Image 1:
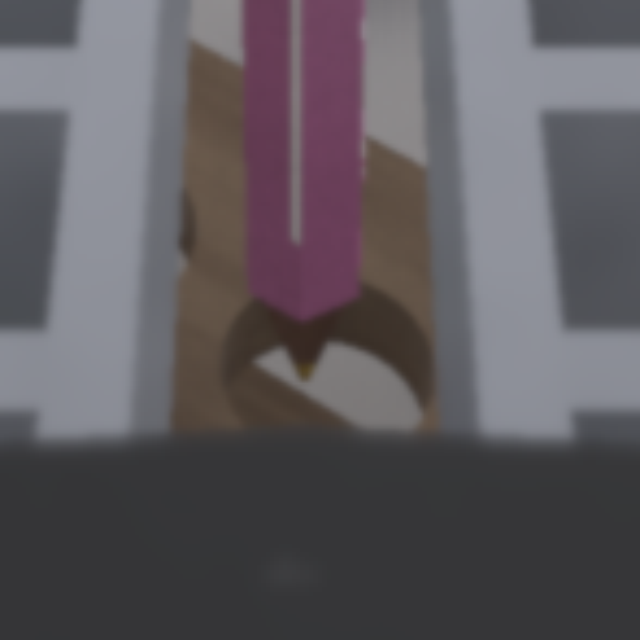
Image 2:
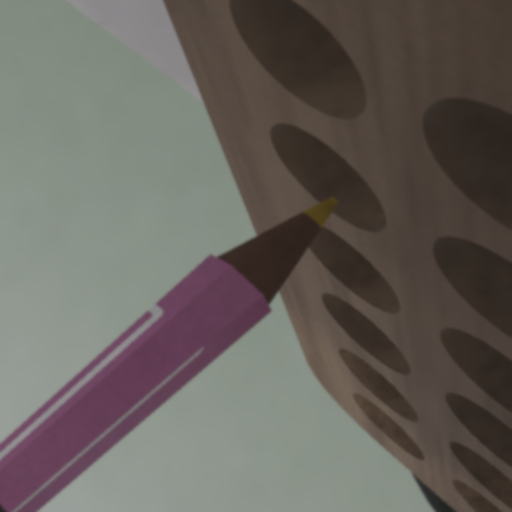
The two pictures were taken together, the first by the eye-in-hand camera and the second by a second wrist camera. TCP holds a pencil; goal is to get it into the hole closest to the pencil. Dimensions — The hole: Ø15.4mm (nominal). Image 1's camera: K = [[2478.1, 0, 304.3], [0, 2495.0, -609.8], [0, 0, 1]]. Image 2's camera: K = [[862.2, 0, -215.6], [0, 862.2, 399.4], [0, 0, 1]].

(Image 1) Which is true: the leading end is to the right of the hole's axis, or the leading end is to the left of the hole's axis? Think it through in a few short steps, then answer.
Leading end at [304, 376], hole at [327, 366]
Gap along the axis ≈ 1.1 mm
Pushed straight in, it lands at [304, 386]
Its miss has a component of 21.3 px to the left
Scale that way ≈ 14.02 px/mm
Offset = 21.3 / 14.02 = 1.5 mm
Final answer: left

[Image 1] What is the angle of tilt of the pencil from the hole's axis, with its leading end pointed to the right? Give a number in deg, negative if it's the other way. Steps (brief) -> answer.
Leading end at [304, 376]
30 mm back along its center line: [304, 81]
If it were straight, that would be at [329, 81]
The difference has a component of 24.6 px to the left
At about 15.55 px/mm, that's 24.6 / 15.55 = 1.6 mm
Its back end leans asin(1.6 / 30) = 3° that way, so its leading end points to the right
Final answer: 3
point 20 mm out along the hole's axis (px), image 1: [344, 177]
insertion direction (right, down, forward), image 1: [-0.05, 0.84, 0.54]
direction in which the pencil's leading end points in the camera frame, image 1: [0.00, 0.84, 0.54]
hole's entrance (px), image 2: [326, 178]
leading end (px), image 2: [334, 199]
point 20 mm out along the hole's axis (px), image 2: [167, 308]
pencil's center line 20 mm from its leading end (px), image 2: [179, 335]
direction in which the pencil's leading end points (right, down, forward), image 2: [0.67, -0.68, -0.29]
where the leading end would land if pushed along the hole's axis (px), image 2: [344, 192]
